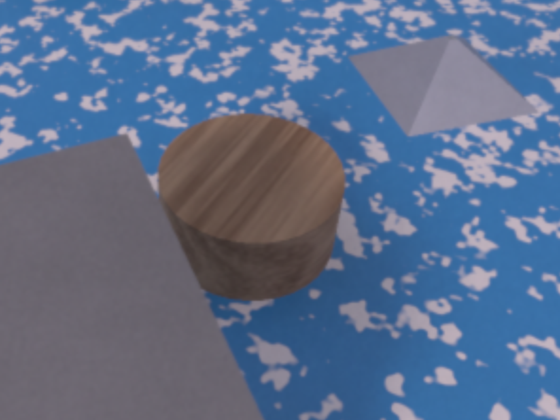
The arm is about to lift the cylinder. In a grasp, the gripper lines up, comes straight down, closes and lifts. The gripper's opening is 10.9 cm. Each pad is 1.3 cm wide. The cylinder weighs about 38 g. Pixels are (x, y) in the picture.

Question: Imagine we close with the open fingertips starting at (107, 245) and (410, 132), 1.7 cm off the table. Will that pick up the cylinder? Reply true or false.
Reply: true
